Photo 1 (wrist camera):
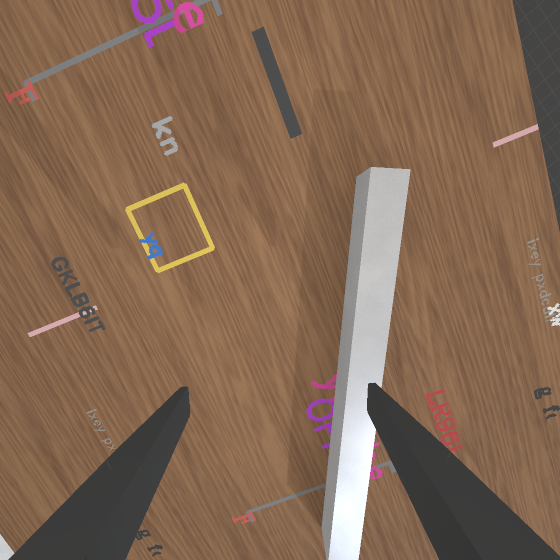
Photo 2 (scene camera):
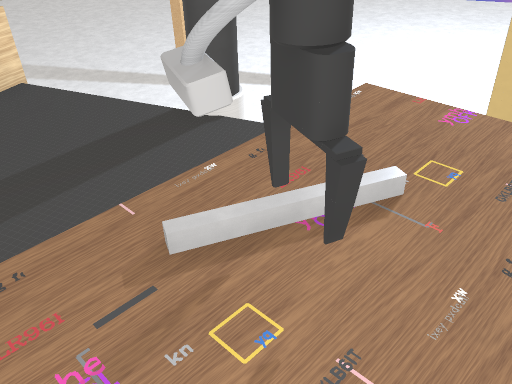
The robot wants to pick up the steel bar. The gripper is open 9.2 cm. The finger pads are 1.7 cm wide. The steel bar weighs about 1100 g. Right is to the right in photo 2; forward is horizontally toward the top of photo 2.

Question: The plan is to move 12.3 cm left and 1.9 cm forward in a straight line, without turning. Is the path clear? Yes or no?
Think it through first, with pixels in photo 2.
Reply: Path of the gripper's tip: (304, 211) to (171, 202)
Height above the table: 4.5 cm to 4.5 cm
Nothing is in the way.
Answer: Yes
